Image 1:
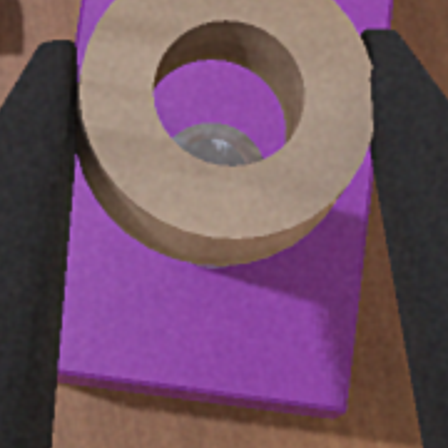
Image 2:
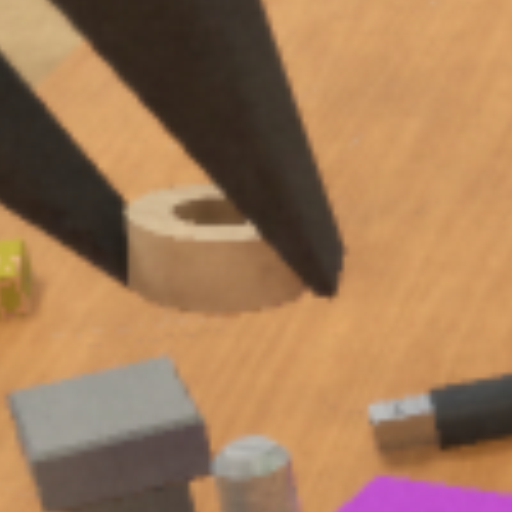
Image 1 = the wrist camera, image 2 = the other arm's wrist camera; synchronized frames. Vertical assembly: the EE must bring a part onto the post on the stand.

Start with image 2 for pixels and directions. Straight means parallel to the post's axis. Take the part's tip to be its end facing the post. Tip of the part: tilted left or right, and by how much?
Left by 9°
